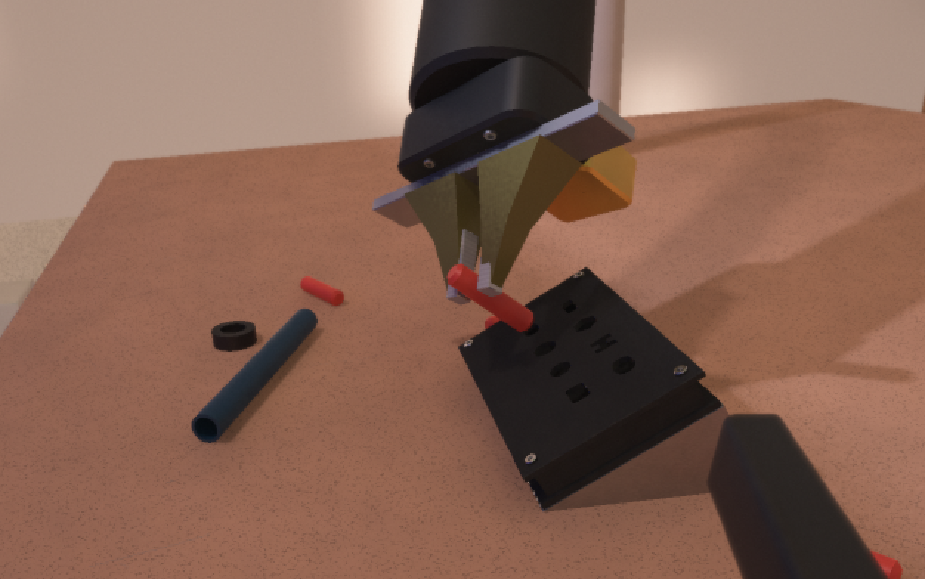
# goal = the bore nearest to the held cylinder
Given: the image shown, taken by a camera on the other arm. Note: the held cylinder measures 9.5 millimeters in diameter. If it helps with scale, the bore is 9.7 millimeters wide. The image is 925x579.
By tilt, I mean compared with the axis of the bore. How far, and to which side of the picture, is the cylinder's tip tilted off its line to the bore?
21.6° to the right

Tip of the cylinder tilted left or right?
Right

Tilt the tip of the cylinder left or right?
Left
